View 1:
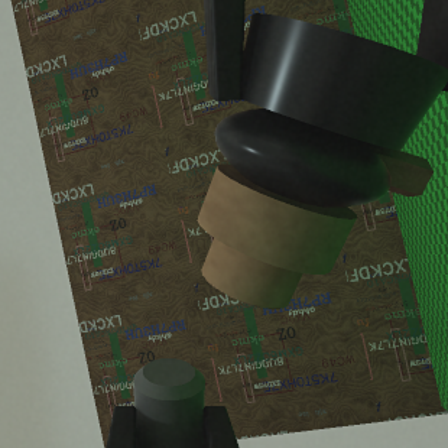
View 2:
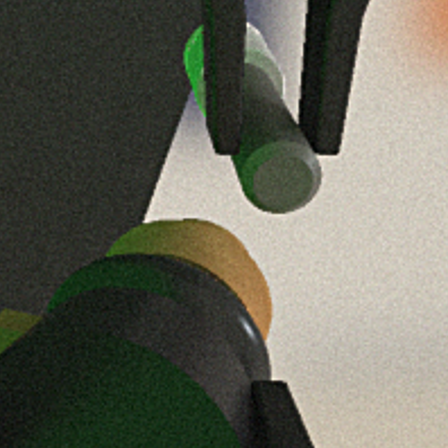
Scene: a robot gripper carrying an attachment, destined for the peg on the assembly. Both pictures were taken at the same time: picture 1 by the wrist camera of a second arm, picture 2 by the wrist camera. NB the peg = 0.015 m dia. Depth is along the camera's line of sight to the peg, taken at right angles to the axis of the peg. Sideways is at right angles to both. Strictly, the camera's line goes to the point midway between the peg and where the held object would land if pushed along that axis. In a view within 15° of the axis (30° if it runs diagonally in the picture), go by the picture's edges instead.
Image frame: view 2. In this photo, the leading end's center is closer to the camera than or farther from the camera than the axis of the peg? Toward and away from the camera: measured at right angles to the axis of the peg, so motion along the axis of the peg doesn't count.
farther
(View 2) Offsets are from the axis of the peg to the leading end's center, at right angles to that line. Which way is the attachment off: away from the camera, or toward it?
away
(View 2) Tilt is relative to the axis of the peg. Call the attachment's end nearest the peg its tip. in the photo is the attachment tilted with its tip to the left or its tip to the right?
right
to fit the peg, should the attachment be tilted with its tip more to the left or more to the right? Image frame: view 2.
left
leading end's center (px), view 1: (244, 286)
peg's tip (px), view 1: (168, 371)
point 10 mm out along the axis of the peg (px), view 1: (168, 329)
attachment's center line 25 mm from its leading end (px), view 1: (291, 176)
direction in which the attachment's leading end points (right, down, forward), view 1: [-0.29, 0.89, 0.36]
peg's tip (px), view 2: (283, 182)
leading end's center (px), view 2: (198, 268)
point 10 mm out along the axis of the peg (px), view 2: (293, 205)
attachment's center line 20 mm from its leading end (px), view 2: (168, 328)
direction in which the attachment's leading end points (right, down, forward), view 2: [0.39, -0.34, 0.86]
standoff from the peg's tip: 14.8 mm
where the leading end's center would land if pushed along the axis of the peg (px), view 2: (191, 229)
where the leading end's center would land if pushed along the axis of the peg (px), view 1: (241, 347)
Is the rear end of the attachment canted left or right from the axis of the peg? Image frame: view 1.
right
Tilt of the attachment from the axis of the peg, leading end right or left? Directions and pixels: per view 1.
left
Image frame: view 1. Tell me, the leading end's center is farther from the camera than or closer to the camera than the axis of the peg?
farther
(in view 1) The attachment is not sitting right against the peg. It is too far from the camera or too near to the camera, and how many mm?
Too far from the camera, by 11.7 mm.
